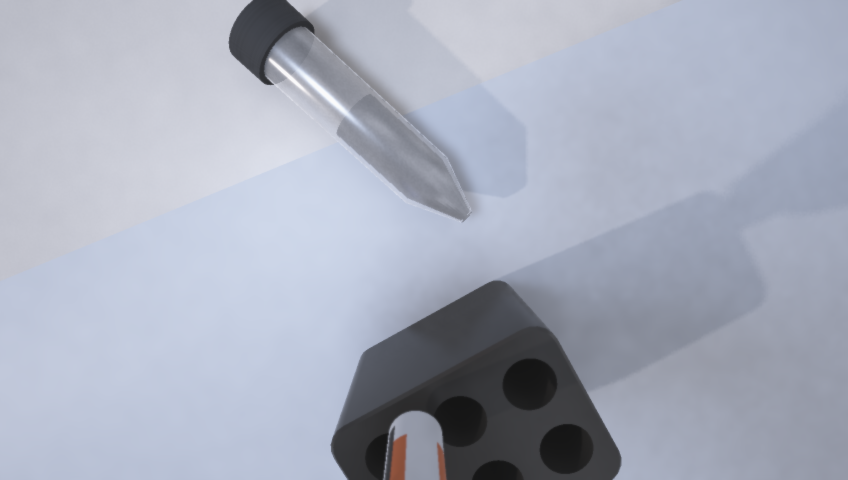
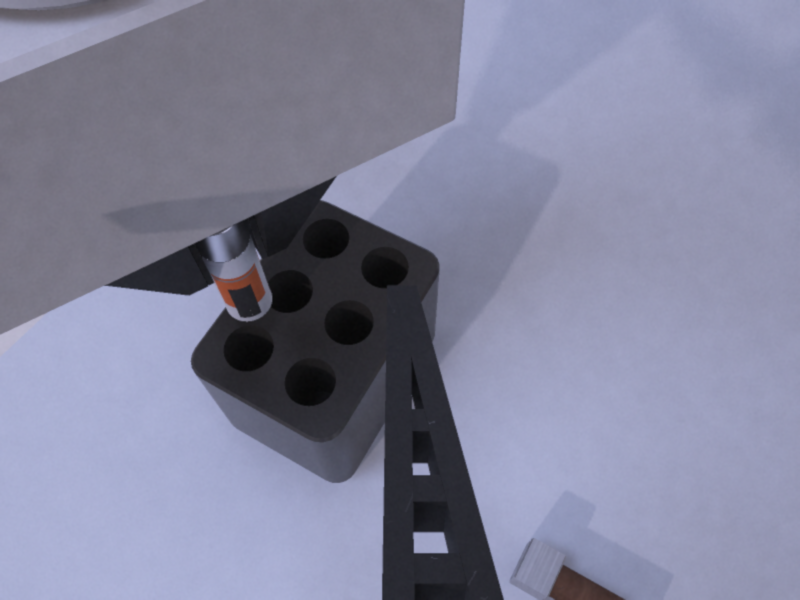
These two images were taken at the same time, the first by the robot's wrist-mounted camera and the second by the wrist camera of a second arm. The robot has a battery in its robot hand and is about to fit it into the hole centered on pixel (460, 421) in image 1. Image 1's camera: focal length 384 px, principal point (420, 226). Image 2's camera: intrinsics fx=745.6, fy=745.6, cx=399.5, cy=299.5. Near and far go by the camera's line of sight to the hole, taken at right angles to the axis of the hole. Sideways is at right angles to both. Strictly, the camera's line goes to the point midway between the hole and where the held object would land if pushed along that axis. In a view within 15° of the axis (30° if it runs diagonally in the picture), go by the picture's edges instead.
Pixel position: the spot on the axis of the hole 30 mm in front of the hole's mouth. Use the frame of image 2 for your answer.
(273, 242)

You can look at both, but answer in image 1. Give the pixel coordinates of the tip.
(415, 435)

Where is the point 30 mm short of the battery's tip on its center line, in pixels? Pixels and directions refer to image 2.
(228, 251)

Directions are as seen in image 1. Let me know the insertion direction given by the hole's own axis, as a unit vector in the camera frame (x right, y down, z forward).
[0.00, -0.11, 0.99]

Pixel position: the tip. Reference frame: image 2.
(249, 300)

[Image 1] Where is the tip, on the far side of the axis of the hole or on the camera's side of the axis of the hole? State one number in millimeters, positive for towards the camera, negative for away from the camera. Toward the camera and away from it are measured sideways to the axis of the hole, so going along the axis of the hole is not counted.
1.1

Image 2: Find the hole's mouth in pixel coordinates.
(288, 291)

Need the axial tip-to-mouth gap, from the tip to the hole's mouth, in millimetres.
6.1 mm

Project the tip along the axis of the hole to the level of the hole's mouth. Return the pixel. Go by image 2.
(252, 309)

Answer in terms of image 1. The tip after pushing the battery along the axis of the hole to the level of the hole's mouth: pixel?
(415, 421)

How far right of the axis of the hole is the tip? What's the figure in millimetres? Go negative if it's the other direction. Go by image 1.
-12.6

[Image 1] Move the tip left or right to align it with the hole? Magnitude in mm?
Right, 12.6 mm

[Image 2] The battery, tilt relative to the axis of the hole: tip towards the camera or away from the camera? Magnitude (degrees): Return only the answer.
0 deg

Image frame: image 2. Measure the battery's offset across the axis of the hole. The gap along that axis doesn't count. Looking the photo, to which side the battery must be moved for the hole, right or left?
Right
